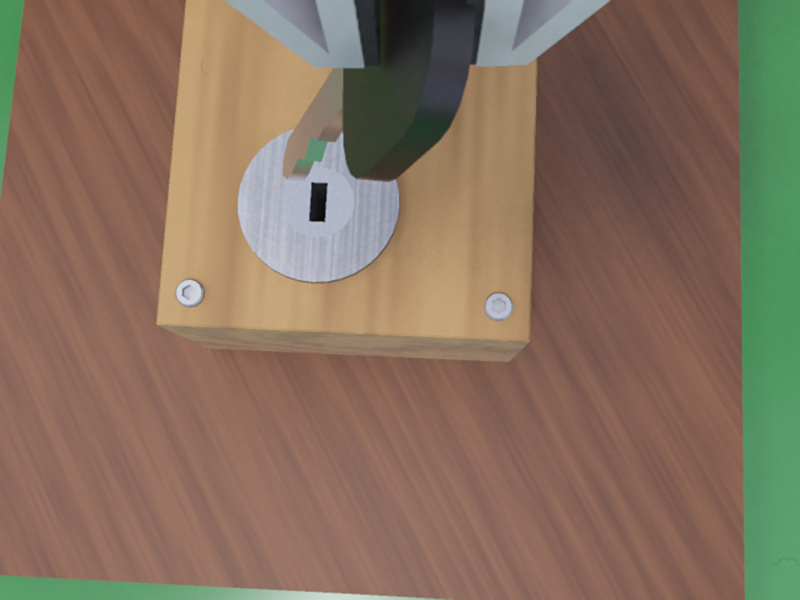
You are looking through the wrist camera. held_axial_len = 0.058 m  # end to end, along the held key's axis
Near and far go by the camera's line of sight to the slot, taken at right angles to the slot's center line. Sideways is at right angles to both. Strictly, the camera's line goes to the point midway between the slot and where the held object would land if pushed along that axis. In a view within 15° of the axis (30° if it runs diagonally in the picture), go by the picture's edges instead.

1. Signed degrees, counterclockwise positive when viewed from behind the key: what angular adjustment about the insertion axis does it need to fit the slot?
-3

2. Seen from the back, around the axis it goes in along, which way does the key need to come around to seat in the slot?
Clockwise

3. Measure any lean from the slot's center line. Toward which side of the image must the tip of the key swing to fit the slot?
Right

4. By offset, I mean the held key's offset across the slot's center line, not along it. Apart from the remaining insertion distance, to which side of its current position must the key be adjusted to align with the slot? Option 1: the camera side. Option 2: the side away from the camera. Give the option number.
2

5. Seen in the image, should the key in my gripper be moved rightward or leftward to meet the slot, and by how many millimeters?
Rightward, 1.7 mm
